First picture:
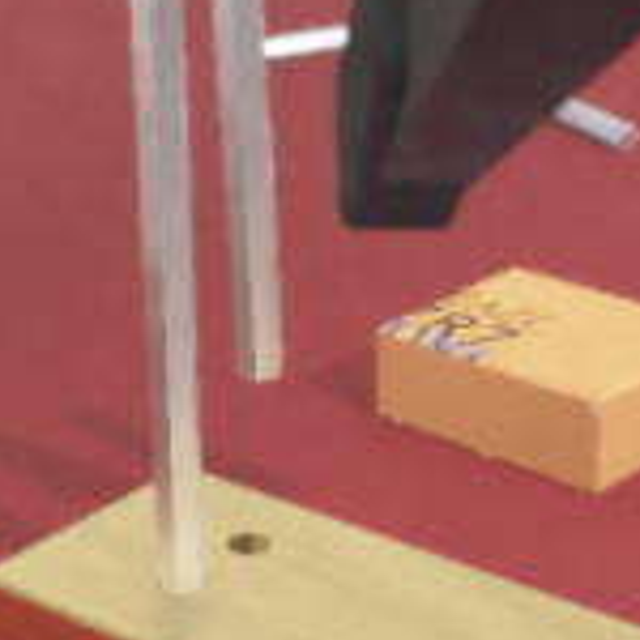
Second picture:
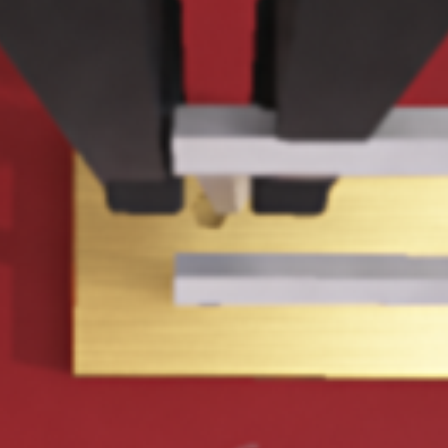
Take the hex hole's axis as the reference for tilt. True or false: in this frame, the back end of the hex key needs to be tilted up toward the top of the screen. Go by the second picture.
True
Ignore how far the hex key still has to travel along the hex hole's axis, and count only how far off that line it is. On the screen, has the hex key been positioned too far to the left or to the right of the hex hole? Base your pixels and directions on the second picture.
It has been positioned too far to the right.
